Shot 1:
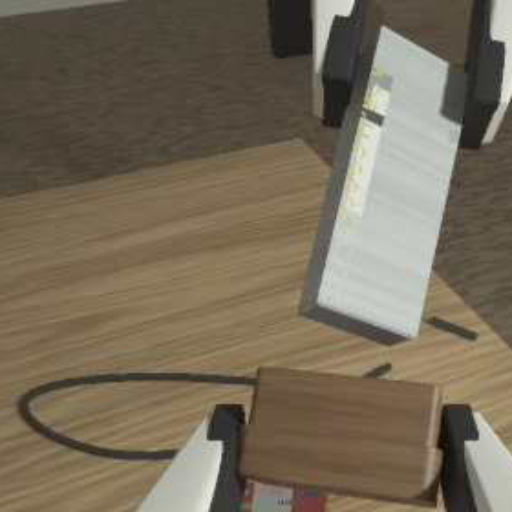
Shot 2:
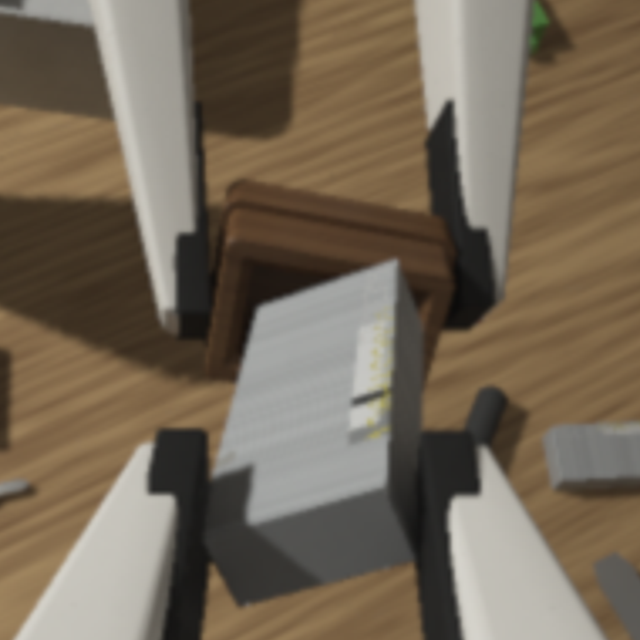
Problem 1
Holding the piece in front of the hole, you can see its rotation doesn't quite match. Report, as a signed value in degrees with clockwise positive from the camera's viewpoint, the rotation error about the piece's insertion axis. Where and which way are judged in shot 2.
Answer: -33 degrees
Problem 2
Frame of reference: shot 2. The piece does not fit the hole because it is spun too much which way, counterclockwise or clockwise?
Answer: counterclockwise
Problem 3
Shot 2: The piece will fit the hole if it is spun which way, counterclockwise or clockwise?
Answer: clockwise
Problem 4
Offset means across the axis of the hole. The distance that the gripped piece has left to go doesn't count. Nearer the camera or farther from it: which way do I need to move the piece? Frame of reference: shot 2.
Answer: Farther from it.
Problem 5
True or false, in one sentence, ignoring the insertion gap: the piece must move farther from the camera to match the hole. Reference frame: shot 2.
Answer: True, it must move farther from the camera.
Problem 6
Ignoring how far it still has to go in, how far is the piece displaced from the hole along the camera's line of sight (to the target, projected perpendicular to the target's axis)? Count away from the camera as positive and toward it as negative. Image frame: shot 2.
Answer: -9.0 mm
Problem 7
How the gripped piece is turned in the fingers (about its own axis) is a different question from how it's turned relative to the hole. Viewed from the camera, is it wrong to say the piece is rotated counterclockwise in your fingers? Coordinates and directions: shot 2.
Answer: No
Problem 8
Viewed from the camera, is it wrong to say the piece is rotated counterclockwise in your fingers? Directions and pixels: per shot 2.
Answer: No
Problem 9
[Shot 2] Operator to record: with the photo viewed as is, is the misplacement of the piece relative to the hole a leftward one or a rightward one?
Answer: Rightward
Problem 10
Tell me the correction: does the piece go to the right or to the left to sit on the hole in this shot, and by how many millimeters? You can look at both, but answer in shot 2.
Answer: To the left, 2.4 millimeters
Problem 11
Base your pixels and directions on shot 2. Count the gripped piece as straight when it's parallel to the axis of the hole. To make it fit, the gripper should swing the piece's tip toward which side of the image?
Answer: Left
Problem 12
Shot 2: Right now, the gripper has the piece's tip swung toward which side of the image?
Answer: Right
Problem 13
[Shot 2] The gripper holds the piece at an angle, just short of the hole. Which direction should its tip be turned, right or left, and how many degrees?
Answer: Left, 4 degrees
